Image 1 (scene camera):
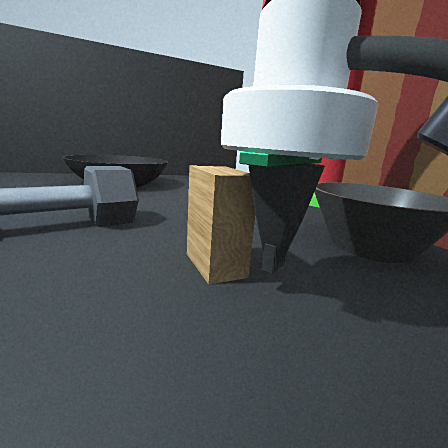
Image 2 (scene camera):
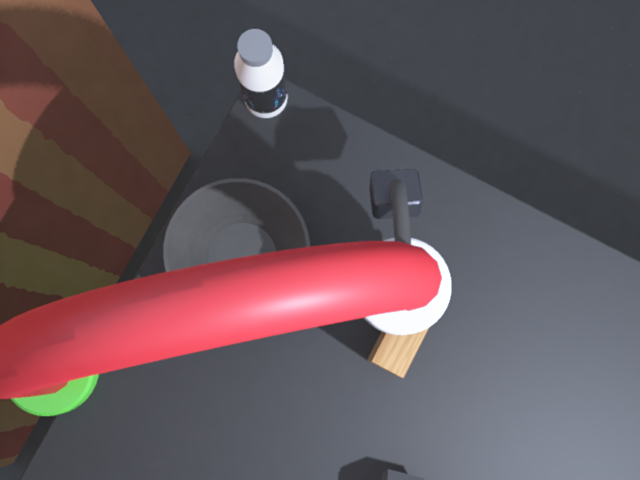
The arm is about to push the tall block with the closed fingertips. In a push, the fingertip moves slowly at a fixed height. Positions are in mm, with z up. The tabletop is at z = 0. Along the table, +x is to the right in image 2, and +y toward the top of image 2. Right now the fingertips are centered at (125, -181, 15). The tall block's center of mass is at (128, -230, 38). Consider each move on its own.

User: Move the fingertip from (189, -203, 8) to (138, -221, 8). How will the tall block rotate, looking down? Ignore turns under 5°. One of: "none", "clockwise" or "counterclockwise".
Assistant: counterclockwise

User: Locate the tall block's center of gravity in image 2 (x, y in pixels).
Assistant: (396, 343)

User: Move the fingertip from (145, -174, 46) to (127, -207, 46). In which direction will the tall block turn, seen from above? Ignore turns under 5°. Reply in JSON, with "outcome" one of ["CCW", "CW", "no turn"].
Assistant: {"outcome": "CCW"}
